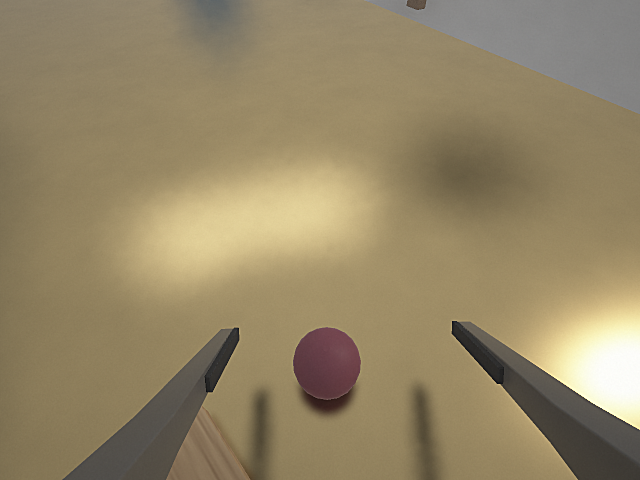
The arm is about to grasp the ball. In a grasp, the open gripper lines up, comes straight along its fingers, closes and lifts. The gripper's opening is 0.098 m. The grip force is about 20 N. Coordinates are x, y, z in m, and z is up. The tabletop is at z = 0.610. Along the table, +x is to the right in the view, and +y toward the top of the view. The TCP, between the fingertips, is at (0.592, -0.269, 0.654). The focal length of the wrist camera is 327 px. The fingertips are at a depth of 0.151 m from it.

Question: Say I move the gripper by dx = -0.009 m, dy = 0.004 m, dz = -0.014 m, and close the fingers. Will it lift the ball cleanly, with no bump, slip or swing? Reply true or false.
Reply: false

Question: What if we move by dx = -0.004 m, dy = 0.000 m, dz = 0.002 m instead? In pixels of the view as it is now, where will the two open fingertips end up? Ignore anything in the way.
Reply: (229, 331) and (443, 325)

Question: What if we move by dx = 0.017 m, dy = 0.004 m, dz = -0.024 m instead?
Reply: (283, 347) and (470, 341)
